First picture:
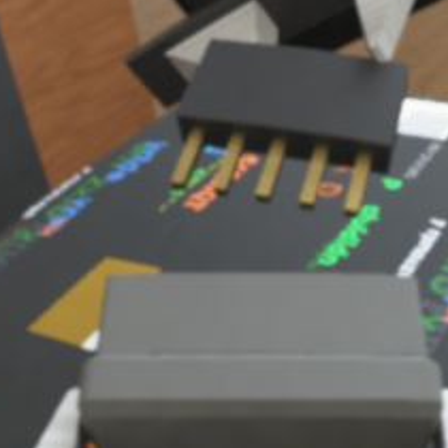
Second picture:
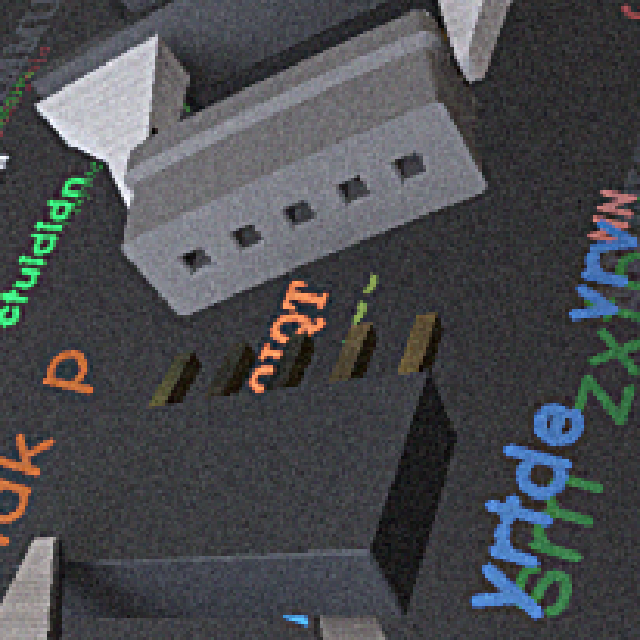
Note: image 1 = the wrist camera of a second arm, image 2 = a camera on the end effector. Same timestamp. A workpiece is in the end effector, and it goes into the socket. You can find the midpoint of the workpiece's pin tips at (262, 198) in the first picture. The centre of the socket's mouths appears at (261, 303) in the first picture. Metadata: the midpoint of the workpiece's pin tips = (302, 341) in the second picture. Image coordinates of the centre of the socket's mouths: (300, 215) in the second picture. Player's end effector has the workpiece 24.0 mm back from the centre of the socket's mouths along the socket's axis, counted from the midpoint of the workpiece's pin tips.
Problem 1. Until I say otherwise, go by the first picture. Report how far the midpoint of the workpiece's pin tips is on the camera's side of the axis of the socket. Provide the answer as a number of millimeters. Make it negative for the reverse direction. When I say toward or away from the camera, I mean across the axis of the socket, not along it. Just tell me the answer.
-0.3
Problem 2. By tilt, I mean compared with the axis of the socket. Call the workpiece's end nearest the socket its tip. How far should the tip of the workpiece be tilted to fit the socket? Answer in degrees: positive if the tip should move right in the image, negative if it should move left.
+14.4°
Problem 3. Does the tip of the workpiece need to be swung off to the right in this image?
Yes.
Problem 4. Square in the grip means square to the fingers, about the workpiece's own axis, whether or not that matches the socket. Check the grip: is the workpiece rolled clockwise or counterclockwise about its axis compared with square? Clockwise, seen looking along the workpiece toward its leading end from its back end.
counterclockwise
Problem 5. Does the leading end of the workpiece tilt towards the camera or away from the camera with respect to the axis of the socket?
away
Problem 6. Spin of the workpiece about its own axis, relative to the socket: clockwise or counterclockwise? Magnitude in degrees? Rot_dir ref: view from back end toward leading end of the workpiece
3.7° clockwise
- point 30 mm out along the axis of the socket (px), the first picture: (262, 175)
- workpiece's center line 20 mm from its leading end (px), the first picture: (289, 119)
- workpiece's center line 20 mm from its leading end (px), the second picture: (246, 465)
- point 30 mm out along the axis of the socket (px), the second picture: (302, 375)
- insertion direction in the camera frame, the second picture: [0.02, -0.83, 0.56]
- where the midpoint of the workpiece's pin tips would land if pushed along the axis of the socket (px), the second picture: (300, 217)
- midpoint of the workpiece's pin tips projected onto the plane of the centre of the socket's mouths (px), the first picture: (261, 304)
